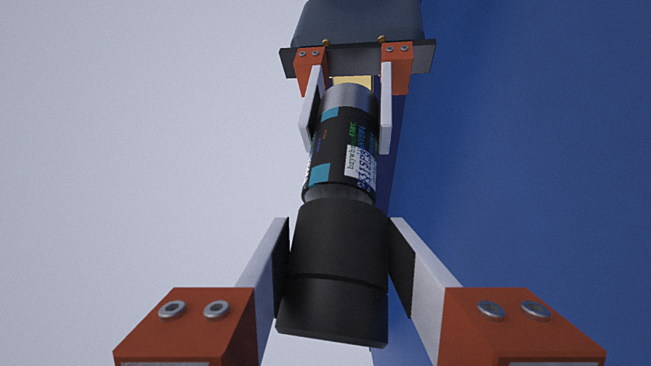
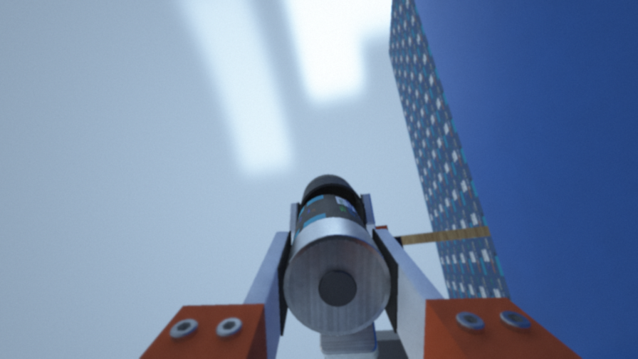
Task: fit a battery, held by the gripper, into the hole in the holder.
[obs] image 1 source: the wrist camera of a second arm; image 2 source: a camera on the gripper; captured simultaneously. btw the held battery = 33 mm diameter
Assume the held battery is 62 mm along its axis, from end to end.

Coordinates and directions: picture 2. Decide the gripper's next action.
Shift the battery 3 mm to the right and 2 mm nearer to the camera. Then guide it straight in.
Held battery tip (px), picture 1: (337, 202)
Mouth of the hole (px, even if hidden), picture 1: (342, 219)
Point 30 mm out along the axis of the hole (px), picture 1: (348, 163)
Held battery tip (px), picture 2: (328, 224)
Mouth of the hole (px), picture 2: (332, 216)
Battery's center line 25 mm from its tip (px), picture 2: (330, 241)
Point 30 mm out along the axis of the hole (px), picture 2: (336, 235)
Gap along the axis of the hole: 7 mm
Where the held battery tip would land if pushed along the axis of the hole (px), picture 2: (327, 220)
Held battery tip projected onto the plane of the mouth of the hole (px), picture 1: (336, 216)
